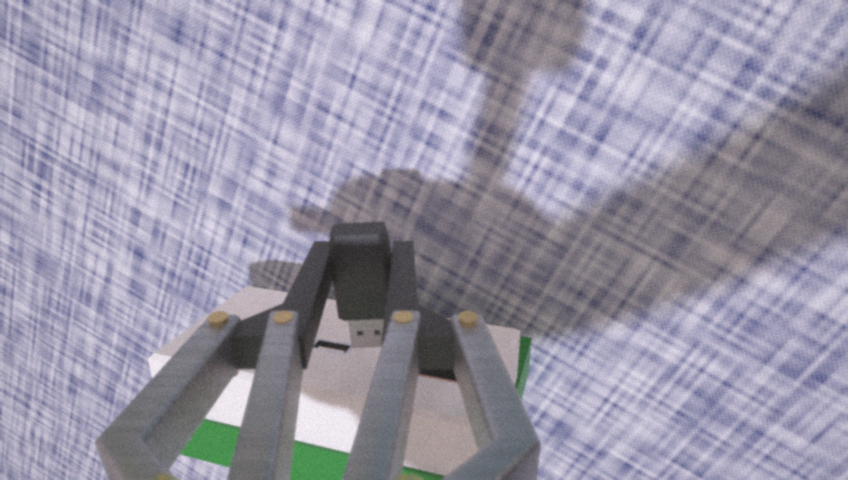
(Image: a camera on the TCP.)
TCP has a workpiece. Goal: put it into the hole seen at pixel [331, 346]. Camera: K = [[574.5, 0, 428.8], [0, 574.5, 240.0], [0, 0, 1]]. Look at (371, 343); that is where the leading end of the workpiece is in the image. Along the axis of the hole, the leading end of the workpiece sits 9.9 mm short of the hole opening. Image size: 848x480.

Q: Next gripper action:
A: Swing the workpiece's back end 4° to the right and 3° further from the camera, pivoting on its tip. Turn it 17° clockwise, as seen from its back end. Move the workpiece 13.0 mm to the left and 16.0 mm further from the camera. Then push it straight in.
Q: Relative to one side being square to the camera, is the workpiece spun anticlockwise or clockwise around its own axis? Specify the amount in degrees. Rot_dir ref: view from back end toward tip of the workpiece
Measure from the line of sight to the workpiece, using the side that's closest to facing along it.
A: Clockwise, 9°
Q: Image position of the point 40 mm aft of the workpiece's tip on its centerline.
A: (357, 229)
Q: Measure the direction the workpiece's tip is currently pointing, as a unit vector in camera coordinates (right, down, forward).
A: [0.05, 0.90, 0.43]
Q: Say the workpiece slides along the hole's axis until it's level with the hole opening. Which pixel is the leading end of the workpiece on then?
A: (372, 369)
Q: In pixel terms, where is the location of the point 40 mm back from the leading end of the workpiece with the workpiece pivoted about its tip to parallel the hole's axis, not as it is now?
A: (366, 225)
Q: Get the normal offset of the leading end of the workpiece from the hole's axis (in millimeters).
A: 20.6 mm
